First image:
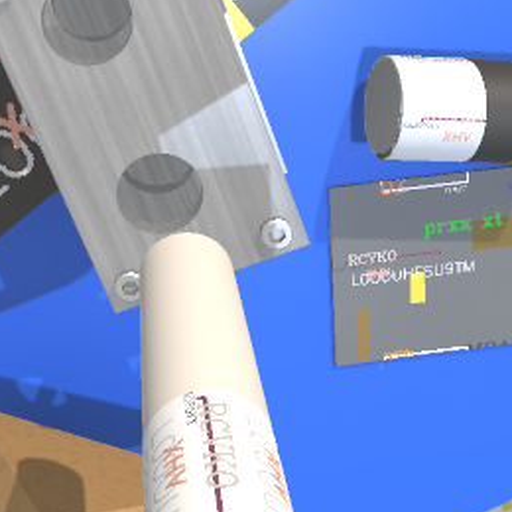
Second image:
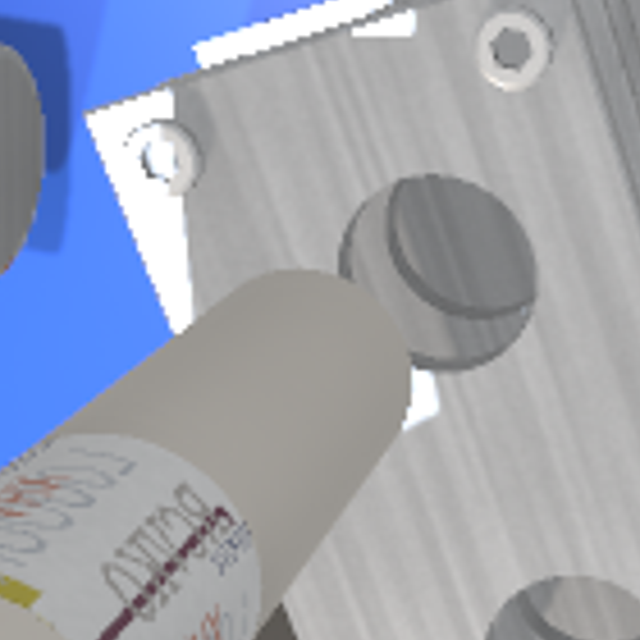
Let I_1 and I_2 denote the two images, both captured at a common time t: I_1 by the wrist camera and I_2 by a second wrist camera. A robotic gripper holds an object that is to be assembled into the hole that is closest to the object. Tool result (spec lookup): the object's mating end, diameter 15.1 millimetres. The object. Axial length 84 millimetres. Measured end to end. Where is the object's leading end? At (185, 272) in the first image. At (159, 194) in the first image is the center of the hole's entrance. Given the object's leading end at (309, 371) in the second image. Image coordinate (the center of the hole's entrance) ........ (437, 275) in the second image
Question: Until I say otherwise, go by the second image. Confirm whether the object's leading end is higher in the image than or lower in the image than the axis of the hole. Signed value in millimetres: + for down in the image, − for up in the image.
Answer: 0.0
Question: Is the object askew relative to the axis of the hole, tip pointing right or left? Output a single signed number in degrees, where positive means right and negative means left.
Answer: 0
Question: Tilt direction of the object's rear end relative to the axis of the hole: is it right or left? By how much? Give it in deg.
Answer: 0°
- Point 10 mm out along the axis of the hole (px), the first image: (161, 215)
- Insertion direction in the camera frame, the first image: [0.00, -0.27, 0.96]
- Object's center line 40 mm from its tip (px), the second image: (122, 567)
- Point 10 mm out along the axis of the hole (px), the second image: (416, 301)
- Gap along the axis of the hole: 32.7 mm
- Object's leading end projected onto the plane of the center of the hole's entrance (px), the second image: (399, 275)
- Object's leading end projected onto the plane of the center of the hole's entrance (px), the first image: (176, 192)
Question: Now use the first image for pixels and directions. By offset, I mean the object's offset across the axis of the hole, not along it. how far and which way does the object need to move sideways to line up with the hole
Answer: 3.3 mm left
